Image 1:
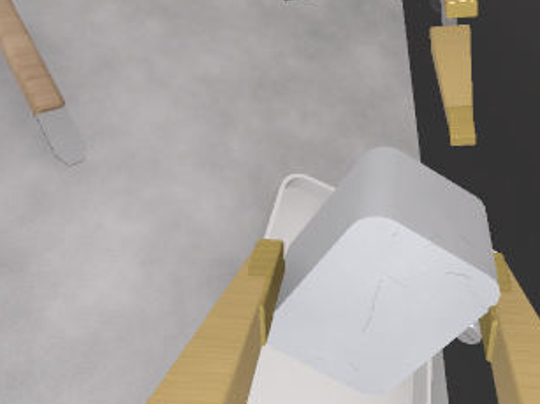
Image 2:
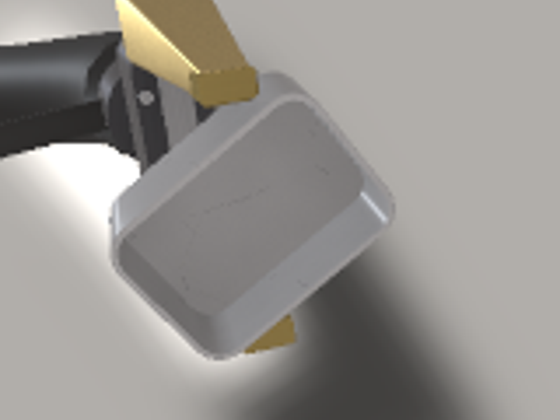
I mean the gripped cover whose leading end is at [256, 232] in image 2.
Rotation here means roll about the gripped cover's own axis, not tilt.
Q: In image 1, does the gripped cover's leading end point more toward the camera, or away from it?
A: away
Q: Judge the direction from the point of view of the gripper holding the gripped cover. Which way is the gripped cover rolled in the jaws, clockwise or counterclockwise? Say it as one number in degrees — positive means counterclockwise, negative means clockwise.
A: -32
